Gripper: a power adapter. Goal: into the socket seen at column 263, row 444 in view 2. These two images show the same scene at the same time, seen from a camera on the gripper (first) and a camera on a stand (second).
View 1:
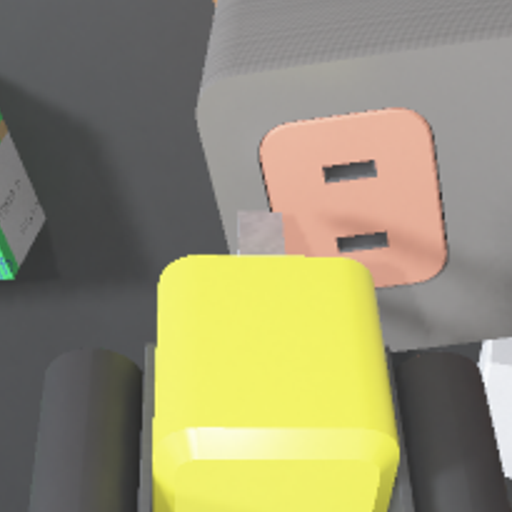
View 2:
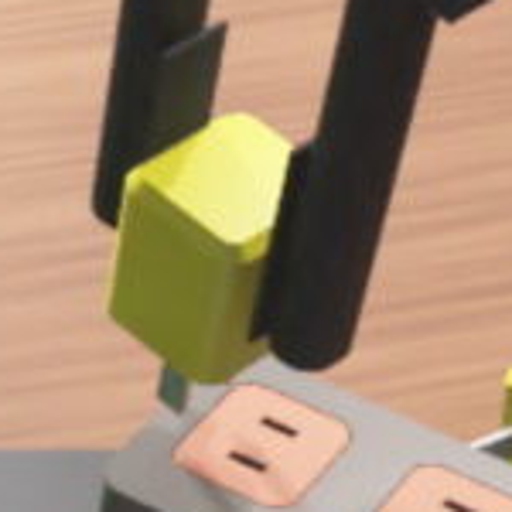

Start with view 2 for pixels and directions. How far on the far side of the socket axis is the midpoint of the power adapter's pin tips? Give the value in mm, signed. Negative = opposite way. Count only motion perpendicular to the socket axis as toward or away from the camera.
+4.5
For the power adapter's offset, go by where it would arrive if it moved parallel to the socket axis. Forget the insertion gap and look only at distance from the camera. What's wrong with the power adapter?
Too far from the camera.
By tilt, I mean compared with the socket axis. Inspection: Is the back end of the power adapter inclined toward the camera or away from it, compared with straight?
The back end is inclined 7° toward the camera.
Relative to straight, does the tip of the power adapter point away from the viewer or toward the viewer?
away
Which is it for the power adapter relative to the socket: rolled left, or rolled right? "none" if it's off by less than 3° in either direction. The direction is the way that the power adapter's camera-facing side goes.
left
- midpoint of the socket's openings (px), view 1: (356, 207)
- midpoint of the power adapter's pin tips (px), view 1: (257, 247)
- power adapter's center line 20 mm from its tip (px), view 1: (262, 346)
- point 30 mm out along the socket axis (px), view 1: (360, 339)
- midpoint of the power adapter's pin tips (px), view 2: (194, 391)
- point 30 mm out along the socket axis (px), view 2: (290, 308)
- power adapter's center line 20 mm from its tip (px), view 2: (211, 309)
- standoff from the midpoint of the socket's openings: 5.4 mm
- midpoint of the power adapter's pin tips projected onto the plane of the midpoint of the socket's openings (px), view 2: (190, 414)
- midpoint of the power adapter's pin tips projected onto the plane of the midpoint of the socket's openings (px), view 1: (258, 226)
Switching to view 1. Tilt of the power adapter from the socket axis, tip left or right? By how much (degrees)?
5° left
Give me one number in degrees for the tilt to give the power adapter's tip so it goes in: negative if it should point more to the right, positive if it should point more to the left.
-5°
